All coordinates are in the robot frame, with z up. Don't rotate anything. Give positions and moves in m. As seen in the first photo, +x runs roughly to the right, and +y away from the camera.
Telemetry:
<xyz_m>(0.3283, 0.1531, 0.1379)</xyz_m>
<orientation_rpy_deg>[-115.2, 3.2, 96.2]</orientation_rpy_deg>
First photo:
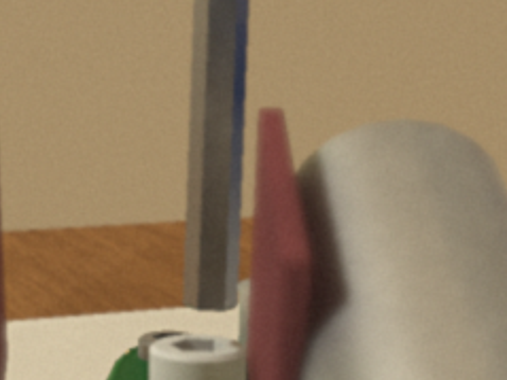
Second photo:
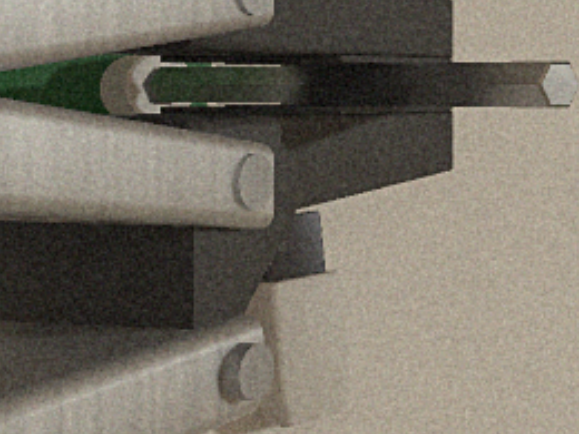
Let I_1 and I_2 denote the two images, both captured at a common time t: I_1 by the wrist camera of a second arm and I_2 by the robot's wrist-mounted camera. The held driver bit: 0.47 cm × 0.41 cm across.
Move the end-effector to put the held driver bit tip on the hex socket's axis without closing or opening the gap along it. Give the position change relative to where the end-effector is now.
(-0.0010, 0.0000, 0.0000)
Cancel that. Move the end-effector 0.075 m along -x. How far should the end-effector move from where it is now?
(-0.0750, 0.0000, 0.0000)
